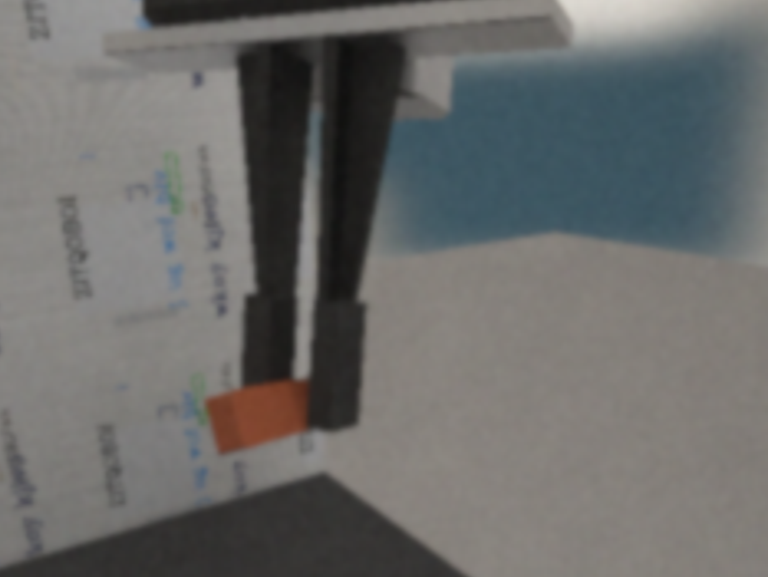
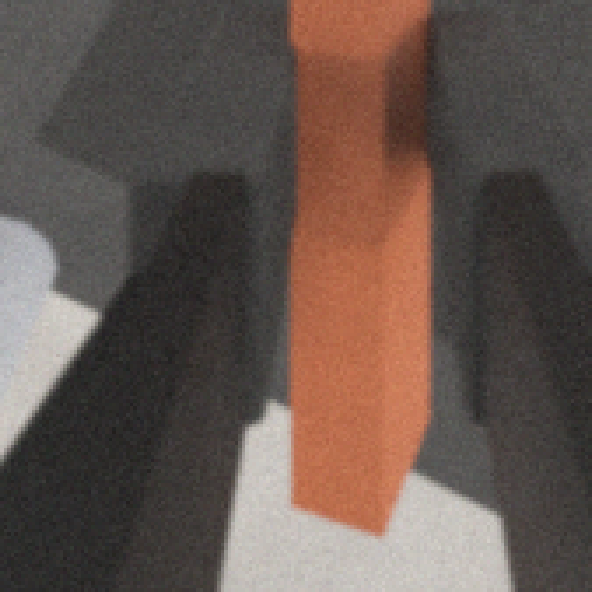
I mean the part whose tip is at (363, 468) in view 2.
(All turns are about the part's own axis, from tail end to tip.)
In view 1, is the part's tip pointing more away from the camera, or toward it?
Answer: Toward

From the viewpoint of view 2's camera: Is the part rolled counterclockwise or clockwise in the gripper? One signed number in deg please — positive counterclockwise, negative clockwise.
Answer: -20

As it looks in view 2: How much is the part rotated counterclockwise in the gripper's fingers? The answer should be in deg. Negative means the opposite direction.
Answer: -20

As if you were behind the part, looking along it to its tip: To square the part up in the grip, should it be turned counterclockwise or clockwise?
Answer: Counterclockwise

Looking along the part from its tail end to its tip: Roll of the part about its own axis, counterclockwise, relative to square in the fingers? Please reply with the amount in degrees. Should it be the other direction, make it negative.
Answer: -20
